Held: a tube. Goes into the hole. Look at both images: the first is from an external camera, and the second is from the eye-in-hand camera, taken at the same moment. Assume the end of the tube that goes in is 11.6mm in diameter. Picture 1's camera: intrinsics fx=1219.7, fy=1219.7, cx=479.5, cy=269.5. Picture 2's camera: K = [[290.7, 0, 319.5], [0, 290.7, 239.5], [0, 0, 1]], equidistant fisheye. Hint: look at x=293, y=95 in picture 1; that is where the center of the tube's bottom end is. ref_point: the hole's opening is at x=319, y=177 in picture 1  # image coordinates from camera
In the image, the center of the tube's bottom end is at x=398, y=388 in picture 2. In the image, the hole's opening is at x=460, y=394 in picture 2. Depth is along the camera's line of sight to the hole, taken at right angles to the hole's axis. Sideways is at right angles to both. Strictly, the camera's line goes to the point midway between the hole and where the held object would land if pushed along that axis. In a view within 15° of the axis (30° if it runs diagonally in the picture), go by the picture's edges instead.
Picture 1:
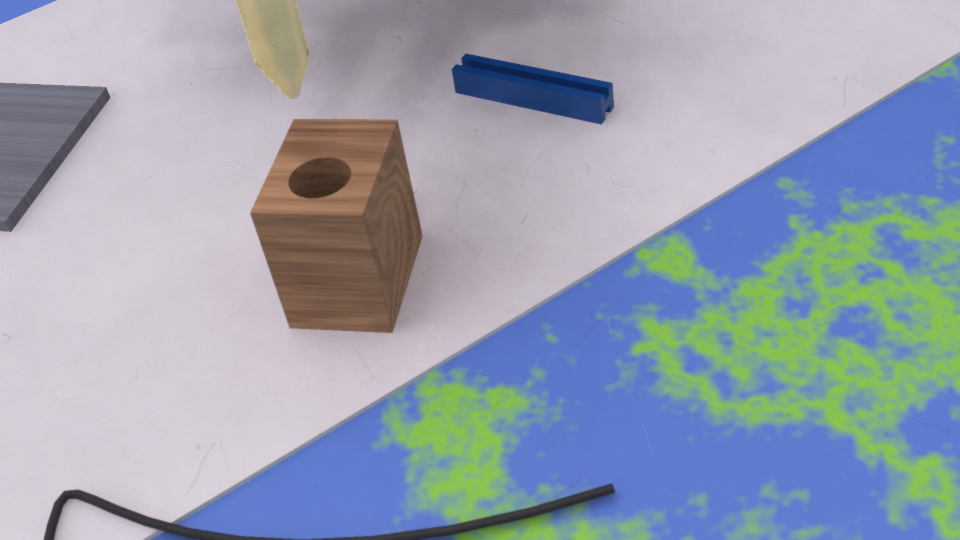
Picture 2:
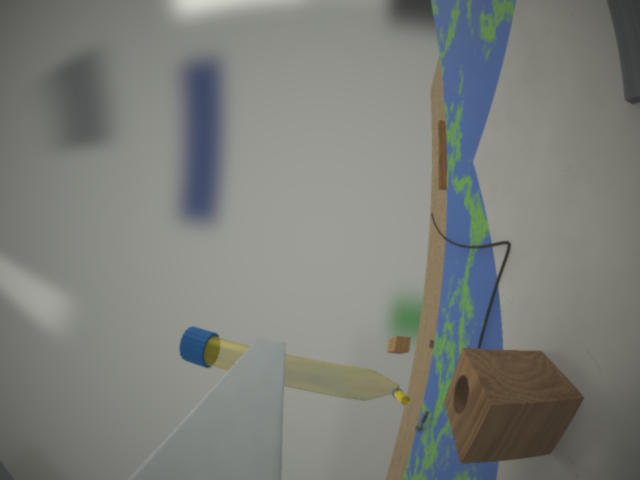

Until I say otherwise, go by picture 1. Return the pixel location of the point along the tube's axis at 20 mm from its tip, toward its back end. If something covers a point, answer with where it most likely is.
x=270, y=15
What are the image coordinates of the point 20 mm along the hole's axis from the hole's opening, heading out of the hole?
x=299, y=106
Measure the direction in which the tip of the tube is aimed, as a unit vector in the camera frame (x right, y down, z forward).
[0.13, 0.72, 0.69]
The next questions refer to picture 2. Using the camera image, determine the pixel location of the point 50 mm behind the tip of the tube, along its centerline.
x=259, y=363
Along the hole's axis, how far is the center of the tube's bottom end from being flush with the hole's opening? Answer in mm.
24 mm
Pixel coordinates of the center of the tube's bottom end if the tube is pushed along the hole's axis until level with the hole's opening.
x=460, y=392
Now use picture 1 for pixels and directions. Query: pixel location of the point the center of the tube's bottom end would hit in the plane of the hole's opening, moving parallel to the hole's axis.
x=317, y=179
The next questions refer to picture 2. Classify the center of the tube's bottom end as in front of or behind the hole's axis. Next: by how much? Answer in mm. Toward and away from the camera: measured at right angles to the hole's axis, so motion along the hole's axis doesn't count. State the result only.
0 mm
